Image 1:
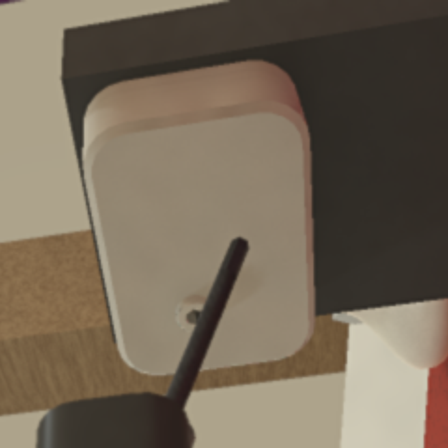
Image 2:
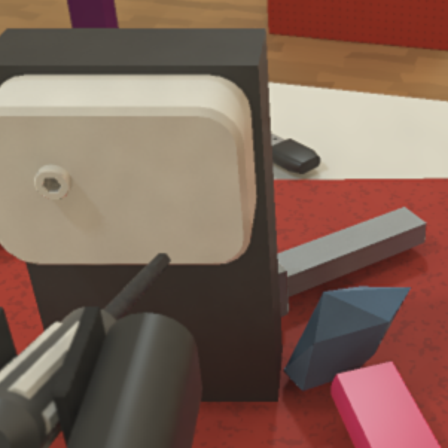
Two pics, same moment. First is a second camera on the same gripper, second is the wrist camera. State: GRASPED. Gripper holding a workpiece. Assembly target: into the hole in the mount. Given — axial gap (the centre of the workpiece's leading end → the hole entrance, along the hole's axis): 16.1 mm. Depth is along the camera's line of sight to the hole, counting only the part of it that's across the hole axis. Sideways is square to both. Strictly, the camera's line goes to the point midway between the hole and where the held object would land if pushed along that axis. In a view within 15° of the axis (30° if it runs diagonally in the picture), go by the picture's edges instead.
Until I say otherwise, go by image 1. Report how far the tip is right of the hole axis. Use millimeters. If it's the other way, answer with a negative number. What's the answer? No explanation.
11
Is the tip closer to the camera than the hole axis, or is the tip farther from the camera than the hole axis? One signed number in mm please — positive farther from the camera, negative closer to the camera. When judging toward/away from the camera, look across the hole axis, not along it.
-28
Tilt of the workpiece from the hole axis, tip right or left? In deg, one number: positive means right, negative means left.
21
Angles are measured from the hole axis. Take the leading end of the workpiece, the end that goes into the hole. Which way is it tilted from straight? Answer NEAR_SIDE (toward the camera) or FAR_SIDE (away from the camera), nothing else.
NEAR_SIDE
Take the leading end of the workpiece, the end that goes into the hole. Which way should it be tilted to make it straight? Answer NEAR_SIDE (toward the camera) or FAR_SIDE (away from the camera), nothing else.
FAR_SIDE
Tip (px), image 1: (240, 243)
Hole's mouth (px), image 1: (195, 317)
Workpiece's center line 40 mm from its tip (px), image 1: (180, 388)
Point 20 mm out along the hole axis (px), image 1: (202, 376)
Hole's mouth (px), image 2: (51, 185)
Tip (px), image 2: (163, 259)
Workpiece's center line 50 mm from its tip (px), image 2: (91, 337)
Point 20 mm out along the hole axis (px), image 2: (25, 232)
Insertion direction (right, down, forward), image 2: [0.00, -0.57, 0.82]
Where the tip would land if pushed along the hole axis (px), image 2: (174, 221)
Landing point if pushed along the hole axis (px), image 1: (232, 199)
